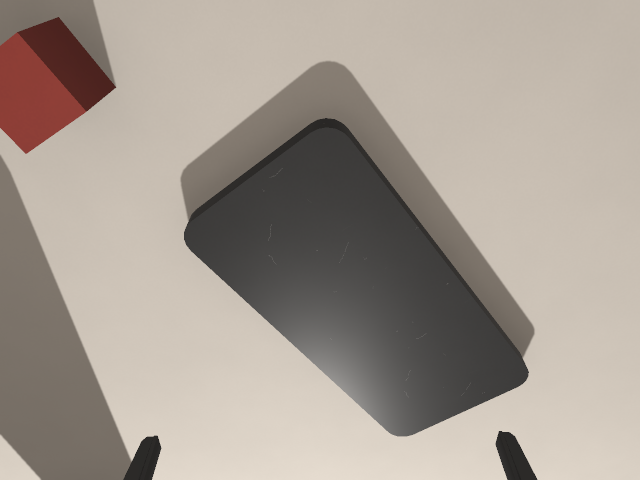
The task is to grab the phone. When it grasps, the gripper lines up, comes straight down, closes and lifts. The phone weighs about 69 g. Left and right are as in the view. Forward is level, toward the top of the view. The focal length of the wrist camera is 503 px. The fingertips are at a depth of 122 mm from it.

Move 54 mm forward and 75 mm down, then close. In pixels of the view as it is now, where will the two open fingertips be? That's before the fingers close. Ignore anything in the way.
[195, 121] and [458, 116]

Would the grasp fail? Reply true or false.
true

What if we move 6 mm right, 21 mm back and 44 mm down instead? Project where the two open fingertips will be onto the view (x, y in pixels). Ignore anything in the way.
[221, 368] and [462, 365]

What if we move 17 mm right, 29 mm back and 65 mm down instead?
[262, 341] and [476, 338]

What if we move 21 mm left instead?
[72, 441] and [408, 437]
